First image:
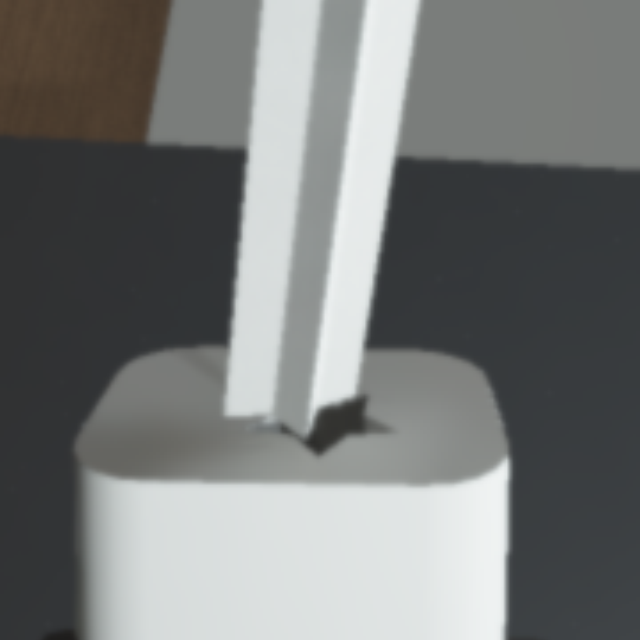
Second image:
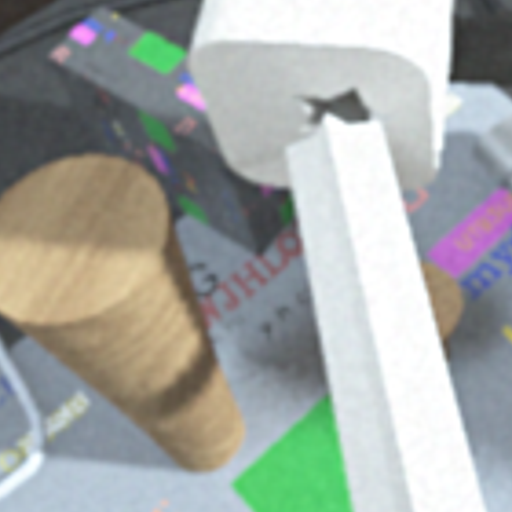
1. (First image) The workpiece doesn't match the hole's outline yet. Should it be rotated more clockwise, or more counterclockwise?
It should be rotated more clockwise.
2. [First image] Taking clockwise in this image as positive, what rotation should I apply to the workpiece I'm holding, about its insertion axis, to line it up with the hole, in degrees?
+22°
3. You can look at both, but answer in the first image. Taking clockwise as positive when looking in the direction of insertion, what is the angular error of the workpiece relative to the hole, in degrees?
-22°
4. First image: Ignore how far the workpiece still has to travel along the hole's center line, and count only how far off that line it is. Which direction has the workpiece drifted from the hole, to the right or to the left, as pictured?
It has drifted to the left.
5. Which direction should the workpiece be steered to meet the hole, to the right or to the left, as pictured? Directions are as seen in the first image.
It should be steered to the right.
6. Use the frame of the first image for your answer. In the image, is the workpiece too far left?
Yes
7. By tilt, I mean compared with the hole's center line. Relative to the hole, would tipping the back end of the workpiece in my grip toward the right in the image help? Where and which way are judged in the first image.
No
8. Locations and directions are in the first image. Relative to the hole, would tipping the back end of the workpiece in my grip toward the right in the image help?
No
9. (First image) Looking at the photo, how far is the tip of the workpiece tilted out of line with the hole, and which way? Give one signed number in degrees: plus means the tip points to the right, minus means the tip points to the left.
-6°
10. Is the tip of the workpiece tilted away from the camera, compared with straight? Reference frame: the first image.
Yes
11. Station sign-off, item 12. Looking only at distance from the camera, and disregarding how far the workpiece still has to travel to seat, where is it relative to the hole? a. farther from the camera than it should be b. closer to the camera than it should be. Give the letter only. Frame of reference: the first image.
a
